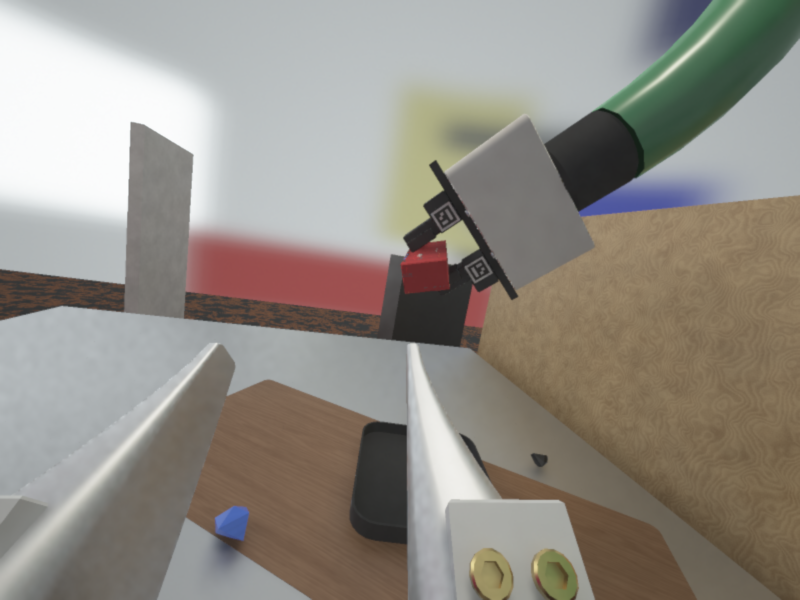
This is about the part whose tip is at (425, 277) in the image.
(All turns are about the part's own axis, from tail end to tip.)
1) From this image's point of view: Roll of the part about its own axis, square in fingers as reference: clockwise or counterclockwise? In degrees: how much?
26° clockwise
